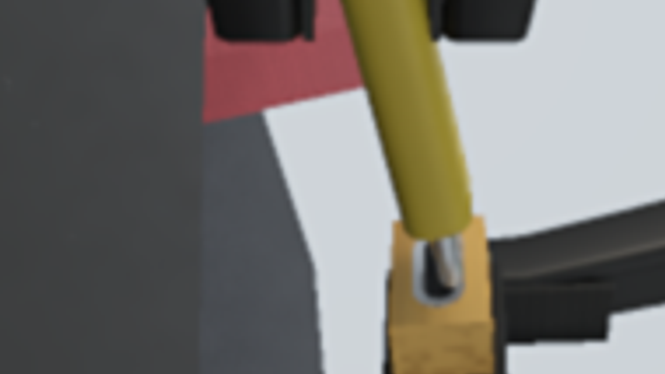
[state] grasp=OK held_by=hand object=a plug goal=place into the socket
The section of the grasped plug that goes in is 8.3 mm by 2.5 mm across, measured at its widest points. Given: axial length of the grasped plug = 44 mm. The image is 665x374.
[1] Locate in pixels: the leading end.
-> (452, 261)

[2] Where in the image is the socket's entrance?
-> (438, 268)

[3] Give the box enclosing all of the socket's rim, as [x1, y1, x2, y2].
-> [422, 238, 455, 299]

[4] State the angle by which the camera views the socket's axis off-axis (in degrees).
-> 46.1 degrees

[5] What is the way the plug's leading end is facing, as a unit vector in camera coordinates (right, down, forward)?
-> [0.24, 0.88, 0.40]

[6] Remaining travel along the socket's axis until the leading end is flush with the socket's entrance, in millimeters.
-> 0.9 mm

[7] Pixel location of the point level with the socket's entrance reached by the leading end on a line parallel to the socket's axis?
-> (452, 267)

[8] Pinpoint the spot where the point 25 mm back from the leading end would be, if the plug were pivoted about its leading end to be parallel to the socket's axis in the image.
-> (433, 57)

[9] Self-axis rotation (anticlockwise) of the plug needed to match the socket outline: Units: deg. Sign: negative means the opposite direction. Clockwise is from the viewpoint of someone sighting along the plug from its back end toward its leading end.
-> -1.8

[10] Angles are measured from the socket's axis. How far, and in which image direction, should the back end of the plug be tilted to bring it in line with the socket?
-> 7.2° to the right

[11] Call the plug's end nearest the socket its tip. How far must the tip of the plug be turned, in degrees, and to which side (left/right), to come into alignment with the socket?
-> 7.2 degrees, left

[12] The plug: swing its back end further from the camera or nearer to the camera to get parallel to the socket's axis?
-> nearer

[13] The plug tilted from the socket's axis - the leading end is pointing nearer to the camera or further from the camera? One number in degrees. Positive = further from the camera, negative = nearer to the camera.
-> -5.7

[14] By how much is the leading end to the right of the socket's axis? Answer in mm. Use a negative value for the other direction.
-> 1.4

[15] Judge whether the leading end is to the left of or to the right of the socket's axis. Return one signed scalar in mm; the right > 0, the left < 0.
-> 1.4
